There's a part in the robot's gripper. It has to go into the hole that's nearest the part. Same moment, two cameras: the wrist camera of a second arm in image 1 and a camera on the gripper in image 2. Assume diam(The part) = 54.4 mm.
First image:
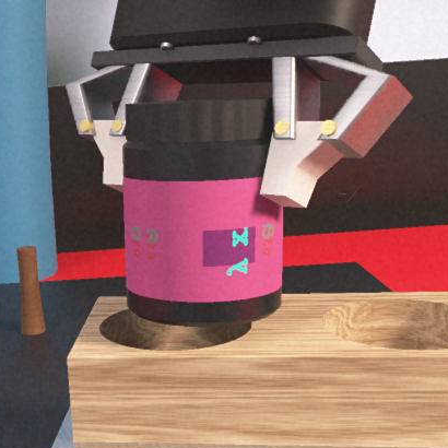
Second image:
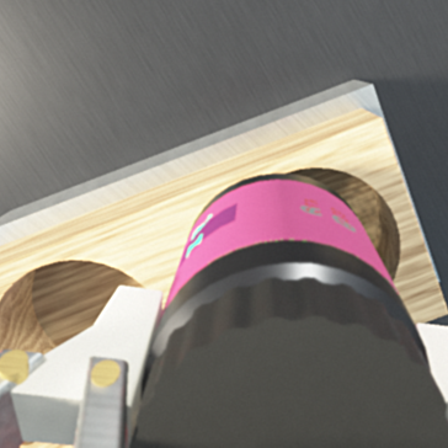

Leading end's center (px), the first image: [203, 307]
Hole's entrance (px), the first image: [174, 324]
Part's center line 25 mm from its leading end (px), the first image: [202, 238]
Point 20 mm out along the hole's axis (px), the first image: [172, 272]
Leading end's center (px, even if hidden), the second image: [276, 257]
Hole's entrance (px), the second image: [314, 252]
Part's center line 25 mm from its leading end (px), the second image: [280, 302]
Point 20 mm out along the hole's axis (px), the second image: [322, 280]
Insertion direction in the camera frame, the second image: [-0.06, -0.18, 0.98]
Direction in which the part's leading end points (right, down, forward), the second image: [-0.06, -0.23, 0.97]
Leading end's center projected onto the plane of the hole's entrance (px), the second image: [275, 247]
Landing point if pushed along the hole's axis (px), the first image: [203, 329]

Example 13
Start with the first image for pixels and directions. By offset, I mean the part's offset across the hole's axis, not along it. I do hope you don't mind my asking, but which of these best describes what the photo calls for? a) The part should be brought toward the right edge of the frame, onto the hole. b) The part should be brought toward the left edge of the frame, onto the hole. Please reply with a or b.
b

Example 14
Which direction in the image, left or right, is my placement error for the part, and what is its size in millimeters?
Right, 10.5 mm

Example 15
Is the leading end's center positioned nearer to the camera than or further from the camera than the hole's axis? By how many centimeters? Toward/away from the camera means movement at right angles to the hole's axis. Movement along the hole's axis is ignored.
Nearer, 0.71 cm

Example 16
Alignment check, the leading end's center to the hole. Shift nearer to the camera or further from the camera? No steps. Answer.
Further

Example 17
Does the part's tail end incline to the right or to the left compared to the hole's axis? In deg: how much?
Right, 1°

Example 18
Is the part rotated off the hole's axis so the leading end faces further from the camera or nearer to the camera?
Nearer

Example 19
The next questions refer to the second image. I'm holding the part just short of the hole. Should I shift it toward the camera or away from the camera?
I should shift it away from the camera.

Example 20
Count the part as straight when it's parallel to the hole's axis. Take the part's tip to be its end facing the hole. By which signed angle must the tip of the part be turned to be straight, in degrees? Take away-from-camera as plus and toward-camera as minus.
+3°
